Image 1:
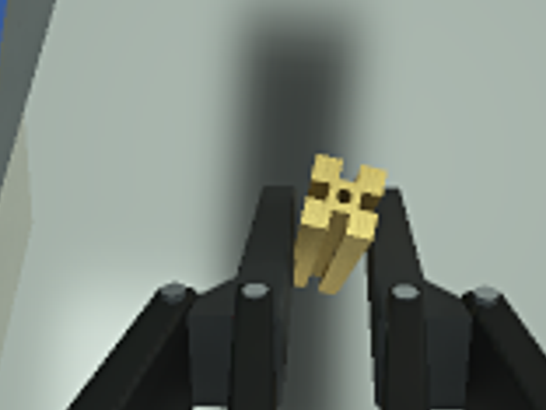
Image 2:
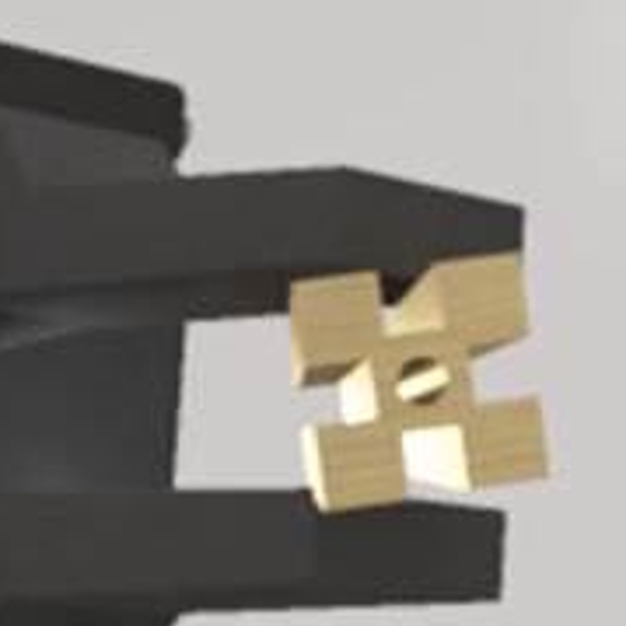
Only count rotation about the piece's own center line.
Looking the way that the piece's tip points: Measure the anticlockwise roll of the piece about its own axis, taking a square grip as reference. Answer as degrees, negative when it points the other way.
-12

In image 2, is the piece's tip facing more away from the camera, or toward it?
toward
